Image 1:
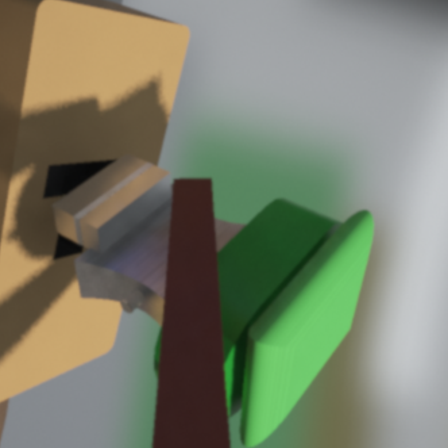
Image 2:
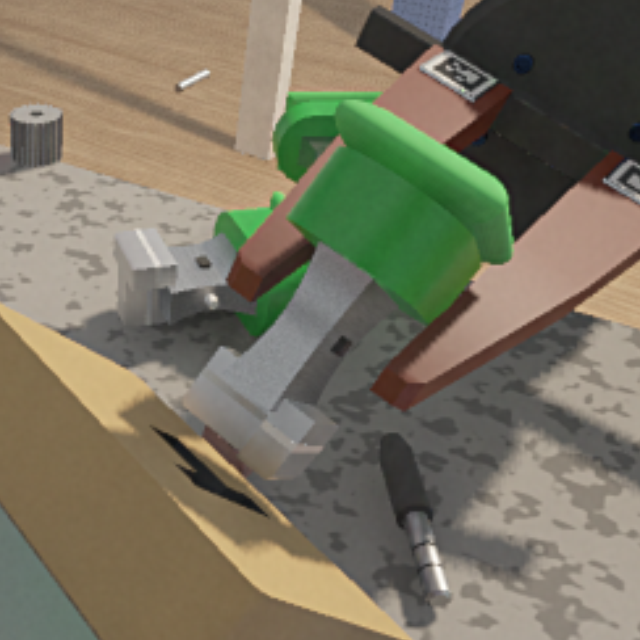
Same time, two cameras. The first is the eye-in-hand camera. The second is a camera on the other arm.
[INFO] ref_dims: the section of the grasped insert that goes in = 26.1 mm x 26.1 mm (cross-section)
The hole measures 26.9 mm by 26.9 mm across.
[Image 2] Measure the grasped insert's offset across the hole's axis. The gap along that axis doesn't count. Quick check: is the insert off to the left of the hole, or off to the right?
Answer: It's off to the right.

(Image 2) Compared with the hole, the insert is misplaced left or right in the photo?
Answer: Right

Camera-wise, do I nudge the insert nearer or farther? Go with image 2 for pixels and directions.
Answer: nearer

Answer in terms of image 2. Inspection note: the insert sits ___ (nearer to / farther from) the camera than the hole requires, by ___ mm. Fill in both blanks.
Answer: Farther from, 1.3 mm

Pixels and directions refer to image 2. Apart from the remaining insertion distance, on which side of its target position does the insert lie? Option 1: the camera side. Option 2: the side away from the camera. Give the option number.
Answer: 2
